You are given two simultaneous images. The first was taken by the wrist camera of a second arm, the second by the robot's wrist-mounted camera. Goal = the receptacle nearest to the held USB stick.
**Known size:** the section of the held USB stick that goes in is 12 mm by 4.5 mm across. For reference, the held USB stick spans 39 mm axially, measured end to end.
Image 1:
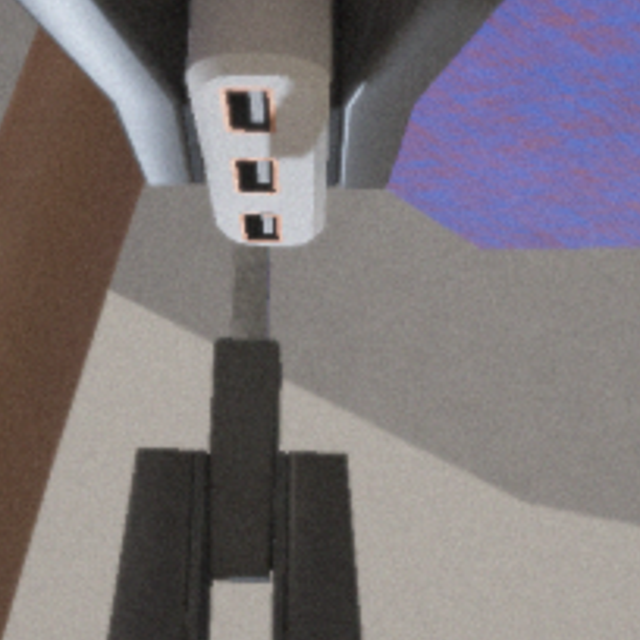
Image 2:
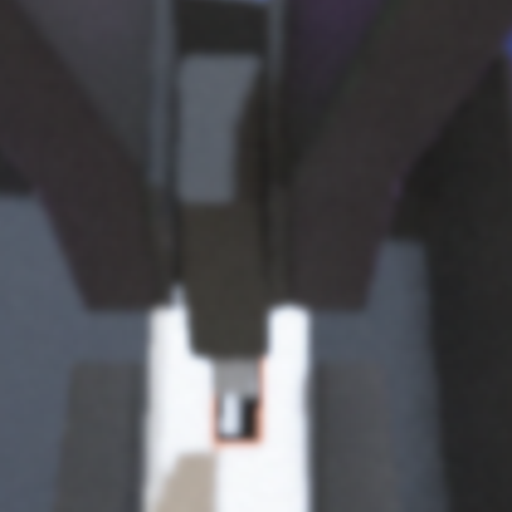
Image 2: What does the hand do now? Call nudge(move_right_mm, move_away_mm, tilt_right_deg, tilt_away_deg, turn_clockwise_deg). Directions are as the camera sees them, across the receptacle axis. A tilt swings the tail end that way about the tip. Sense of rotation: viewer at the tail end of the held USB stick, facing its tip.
nudge(0.0, 0.0, 0, 0, 0)
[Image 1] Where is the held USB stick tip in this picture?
(252, 258)
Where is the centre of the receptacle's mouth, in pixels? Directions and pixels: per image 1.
(255, 176)
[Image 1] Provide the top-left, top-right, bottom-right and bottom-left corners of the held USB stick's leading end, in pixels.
(232, 244), (269, 244), (271, 271), (237, 271)
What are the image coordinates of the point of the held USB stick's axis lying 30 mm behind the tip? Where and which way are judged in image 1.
(243, 501)
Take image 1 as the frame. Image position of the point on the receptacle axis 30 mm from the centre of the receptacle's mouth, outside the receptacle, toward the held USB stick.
(247, 409)
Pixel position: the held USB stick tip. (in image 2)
(235, 340)
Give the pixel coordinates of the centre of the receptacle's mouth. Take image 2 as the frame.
(238, 387)
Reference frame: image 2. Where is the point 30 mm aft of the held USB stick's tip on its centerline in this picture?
(224, 184)
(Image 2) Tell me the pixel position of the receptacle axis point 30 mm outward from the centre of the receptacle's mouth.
(228, 246)
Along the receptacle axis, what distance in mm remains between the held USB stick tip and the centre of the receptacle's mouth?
11 mm
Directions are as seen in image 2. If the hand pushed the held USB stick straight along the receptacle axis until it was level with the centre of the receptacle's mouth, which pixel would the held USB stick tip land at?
(238, 387)
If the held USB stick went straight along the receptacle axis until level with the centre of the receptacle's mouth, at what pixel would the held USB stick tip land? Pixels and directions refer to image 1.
(255, 176)
